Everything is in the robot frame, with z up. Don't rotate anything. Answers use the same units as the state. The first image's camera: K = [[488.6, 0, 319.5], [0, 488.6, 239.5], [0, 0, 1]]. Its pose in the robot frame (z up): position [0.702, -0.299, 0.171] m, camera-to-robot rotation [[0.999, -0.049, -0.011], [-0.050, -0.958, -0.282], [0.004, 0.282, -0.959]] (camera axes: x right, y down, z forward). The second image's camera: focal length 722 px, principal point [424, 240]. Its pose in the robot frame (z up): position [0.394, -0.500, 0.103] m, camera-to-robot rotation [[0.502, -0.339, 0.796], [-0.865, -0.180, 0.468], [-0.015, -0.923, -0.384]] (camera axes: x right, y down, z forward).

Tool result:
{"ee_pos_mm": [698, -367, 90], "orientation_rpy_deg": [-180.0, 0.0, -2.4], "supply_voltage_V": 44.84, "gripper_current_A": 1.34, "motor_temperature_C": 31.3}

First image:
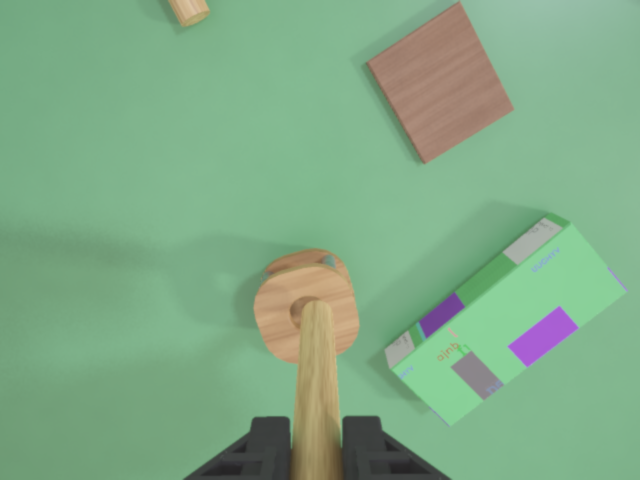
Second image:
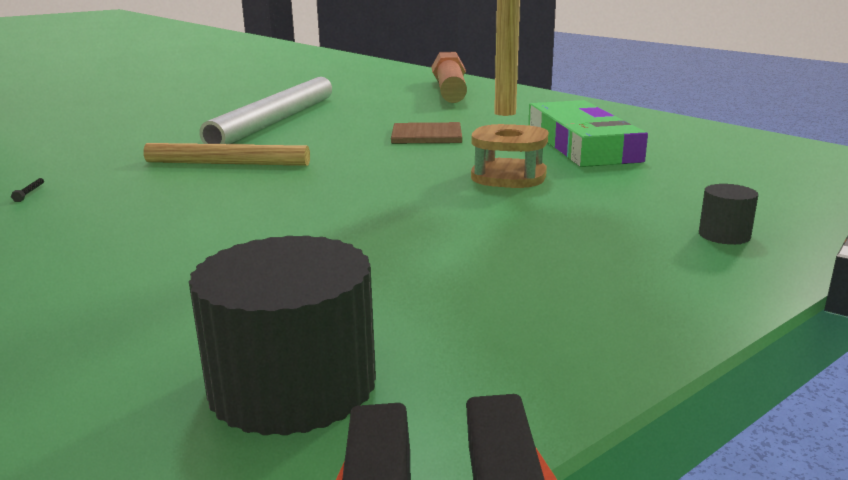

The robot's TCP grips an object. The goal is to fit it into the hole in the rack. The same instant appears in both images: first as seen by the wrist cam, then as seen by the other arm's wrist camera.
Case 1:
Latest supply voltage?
44.84 V
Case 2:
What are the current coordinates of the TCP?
[698, -367, 90]
